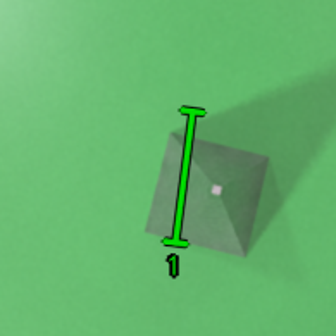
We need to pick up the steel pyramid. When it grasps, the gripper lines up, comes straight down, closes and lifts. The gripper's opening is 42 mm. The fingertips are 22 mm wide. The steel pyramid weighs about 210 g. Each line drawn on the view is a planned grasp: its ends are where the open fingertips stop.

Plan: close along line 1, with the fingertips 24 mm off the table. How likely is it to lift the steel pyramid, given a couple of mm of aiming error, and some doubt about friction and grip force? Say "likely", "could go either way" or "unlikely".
likely
